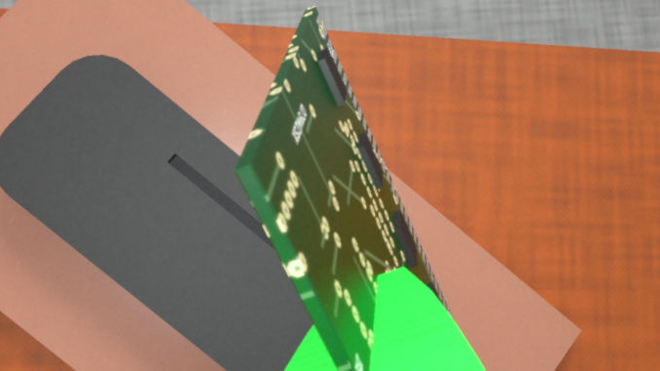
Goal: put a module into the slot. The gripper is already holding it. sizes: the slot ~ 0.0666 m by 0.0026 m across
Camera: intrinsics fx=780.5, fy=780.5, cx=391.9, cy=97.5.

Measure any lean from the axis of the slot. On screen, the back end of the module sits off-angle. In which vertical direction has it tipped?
Down
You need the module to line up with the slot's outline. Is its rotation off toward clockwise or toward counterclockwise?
It's off toward clockwise.
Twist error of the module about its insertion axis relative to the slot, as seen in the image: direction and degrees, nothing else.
clockwise 27°
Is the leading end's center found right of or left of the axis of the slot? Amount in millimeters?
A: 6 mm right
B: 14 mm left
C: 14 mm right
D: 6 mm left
C
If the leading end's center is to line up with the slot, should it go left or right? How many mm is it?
14 mm left
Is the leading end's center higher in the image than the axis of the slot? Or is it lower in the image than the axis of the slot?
Higher
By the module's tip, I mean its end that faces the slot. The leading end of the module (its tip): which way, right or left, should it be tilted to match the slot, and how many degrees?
Left, 10°
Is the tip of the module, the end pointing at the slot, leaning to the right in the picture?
Yes
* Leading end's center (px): (390, 186)
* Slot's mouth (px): (282, 249)
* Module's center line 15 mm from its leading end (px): (389, 231)
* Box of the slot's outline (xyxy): [168, 154, 395, 342]
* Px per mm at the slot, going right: 4.3
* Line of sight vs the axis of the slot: 4°
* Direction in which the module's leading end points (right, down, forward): [0.00, -0.34, 0.94]
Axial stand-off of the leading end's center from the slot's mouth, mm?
Hard to tell when looking along the axis: probably 48 to 68 mm. A look from the side would settle it.
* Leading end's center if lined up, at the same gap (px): (303, 263)
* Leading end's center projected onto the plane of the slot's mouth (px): (344, 195)
